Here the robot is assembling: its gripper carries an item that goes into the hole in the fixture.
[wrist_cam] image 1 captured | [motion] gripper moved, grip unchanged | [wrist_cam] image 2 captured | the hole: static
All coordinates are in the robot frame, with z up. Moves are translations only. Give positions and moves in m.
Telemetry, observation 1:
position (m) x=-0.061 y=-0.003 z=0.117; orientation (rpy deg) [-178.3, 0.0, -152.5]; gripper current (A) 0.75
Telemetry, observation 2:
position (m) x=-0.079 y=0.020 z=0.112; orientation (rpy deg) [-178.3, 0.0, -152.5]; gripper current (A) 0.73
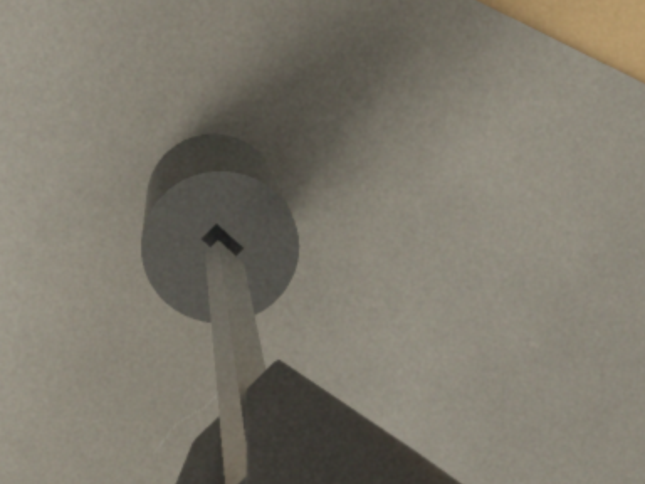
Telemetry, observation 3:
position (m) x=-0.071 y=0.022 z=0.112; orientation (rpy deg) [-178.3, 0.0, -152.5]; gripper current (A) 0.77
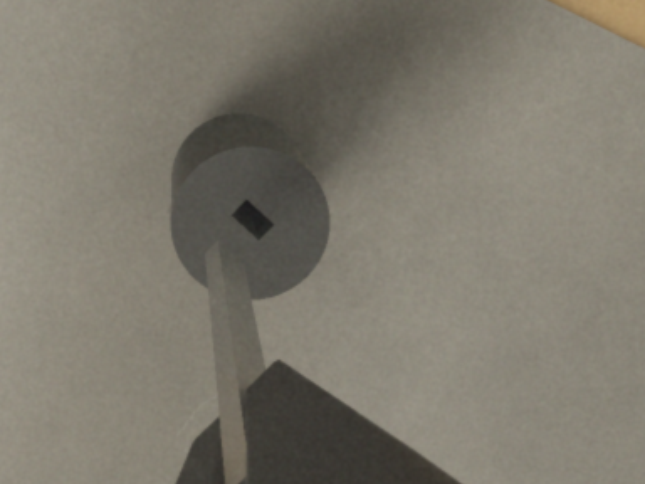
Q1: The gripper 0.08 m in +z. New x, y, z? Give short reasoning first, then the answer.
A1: Now at x=-0.071 y=0.022 z=0.112
Move by x=0.000 y=0.000 z=0.080
x: -0.071 + 0.000 = -0.071
y: 0.022 + 0.000 = 0.022
z: 0.112 + 0.080 = 0.192
Answer: x=-0.071 y=0.022 z=0.192

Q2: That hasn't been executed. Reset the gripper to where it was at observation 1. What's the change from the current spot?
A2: x=0.010 y=-0.025 z=0.005

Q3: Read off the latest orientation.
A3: [-178.3, 0.0, -152.5]
